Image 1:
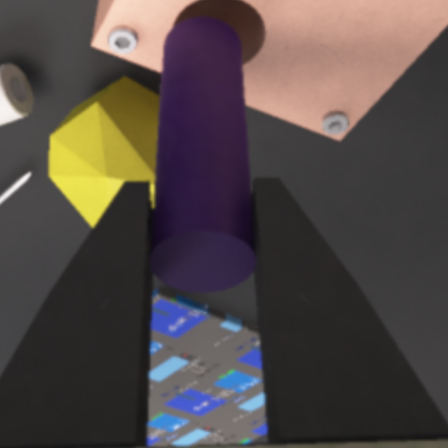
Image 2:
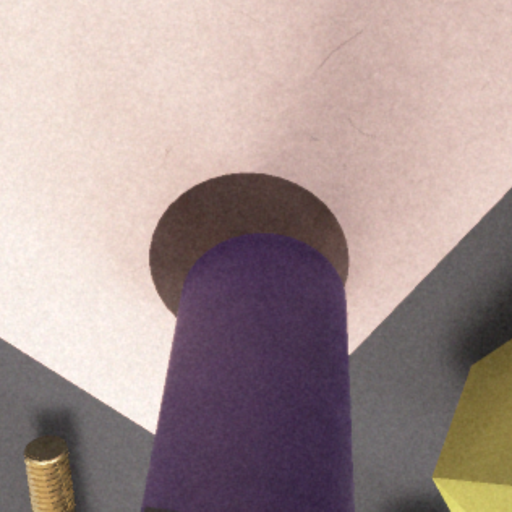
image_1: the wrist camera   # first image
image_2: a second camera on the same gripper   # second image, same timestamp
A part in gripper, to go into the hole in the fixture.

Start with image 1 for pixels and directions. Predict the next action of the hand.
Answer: Move the part 3.8 mm to the right and 2.2 mm toward the viewer. Then push it straight in.
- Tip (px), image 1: [202, 48]
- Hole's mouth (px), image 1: [218, 35]
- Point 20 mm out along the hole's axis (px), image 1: [221, 94]
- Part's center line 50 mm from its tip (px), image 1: [202, 229]
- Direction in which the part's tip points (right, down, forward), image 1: [-0.01, -0.69, 0.73]
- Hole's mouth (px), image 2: [249, 262]
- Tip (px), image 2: [263, 305]
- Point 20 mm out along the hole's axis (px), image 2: [238, 375]
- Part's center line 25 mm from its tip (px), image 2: [251, 465]
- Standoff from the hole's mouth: 2.0 mm
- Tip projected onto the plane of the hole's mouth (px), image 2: [264, 295]
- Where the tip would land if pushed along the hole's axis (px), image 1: [202, 43]
